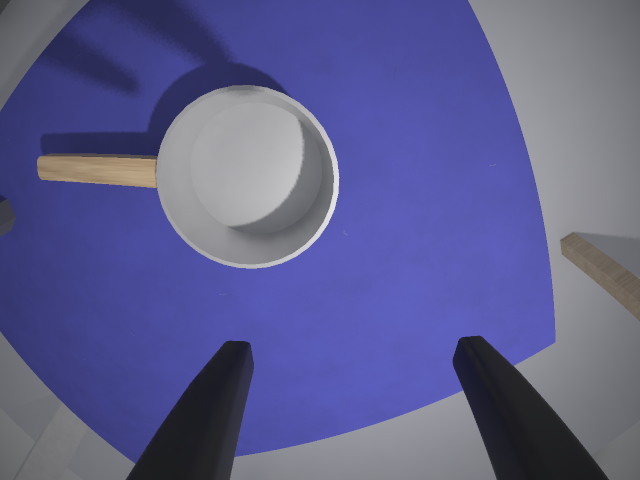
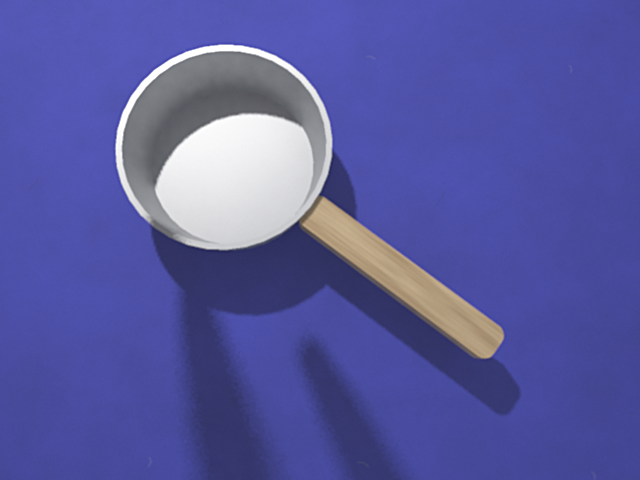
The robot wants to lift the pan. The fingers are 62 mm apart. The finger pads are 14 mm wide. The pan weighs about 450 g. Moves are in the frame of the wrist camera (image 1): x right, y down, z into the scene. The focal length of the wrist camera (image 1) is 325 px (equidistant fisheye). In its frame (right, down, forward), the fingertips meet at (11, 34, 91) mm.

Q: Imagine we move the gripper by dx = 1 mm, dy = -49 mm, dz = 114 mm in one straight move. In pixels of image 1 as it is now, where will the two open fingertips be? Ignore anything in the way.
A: (289, 216) and (387, 216)

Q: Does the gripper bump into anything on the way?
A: No

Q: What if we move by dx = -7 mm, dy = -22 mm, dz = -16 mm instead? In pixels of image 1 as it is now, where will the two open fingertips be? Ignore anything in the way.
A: (208, 292) and (461, 291)

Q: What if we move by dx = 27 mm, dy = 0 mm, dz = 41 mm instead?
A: (337, 322) and (474, 316)
